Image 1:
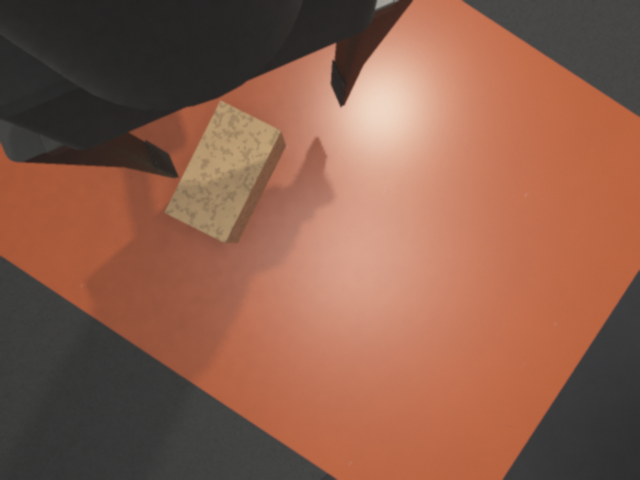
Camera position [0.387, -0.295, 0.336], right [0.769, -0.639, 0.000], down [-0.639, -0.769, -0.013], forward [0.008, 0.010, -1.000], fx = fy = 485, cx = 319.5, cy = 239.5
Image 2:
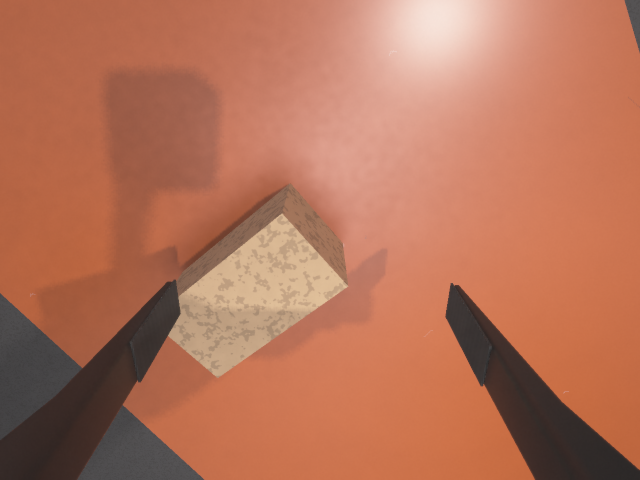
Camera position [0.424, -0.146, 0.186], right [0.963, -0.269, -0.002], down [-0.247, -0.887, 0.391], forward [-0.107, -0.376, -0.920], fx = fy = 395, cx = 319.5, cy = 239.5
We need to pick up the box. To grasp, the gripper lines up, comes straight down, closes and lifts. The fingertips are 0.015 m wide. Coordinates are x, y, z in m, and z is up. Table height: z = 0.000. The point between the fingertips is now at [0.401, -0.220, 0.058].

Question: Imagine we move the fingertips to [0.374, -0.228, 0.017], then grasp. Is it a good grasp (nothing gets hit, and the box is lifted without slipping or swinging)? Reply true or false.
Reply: true

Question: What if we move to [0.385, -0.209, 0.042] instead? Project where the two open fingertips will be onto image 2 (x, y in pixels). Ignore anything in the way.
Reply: [143, 262] and [392, 265]

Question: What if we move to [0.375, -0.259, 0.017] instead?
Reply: [188, 329] and [384, 332]

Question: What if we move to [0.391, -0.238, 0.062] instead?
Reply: [170, 347] and [432, 350]

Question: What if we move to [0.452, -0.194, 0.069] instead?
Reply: [283, 205] and [608, 210]
